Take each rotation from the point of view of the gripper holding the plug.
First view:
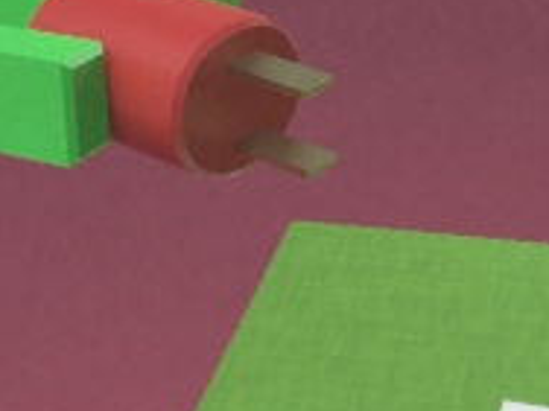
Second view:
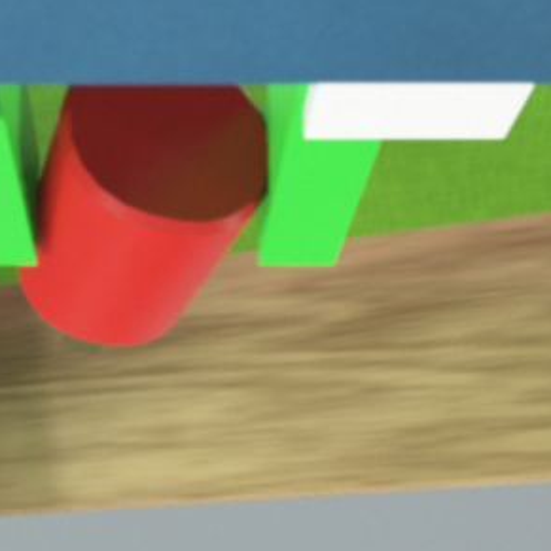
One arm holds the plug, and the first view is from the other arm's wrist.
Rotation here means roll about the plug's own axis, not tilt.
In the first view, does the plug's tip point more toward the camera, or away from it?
Toward
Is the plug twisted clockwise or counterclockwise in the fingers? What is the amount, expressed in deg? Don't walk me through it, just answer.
Clockwise, 5°
